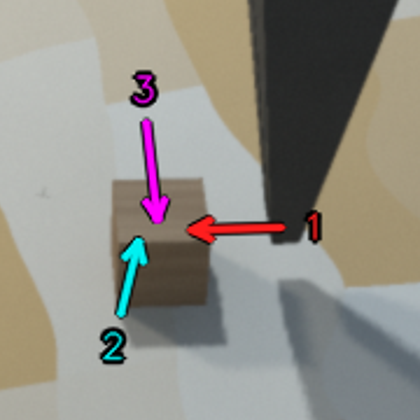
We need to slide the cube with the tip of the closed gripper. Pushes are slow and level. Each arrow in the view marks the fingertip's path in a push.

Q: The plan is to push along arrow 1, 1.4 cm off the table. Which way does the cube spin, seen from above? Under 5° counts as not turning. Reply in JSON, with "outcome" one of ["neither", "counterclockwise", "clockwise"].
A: {"outcome": "neither"}
